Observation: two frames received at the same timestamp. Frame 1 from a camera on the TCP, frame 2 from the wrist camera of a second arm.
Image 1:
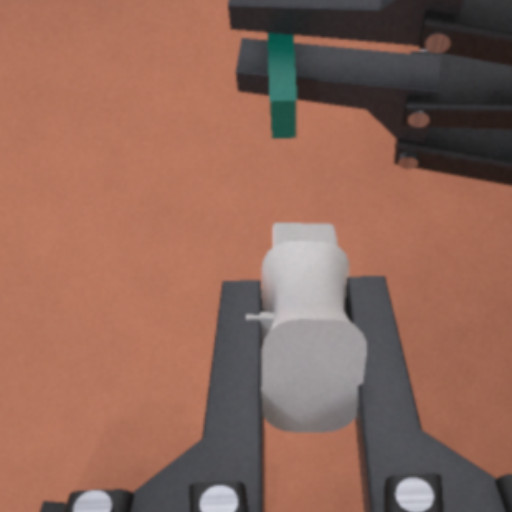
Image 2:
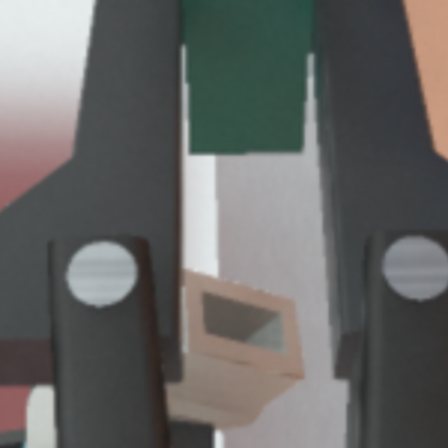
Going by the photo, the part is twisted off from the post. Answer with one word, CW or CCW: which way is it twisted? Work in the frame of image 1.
CW
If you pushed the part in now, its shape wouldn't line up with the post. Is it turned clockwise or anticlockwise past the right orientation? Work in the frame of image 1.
It's turned clockwise past it.
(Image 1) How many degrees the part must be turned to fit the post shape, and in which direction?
4.2° counterclockwise
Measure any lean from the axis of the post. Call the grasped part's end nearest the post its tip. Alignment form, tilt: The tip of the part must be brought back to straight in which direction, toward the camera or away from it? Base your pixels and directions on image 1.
The tip must be brought back 34.8° toward the camera.
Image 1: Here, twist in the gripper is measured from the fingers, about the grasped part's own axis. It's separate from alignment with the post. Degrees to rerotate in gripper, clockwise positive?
-4.0°
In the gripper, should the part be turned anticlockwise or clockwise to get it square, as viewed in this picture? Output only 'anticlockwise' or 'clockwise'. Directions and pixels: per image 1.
anticlockwise
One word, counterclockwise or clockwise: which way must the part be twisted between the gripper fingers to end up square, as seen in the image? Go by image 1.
counterclockwise
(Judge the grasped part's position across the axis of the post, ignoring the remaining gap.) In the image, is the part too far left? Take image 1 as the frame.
No
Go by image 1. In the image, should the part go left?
Yes
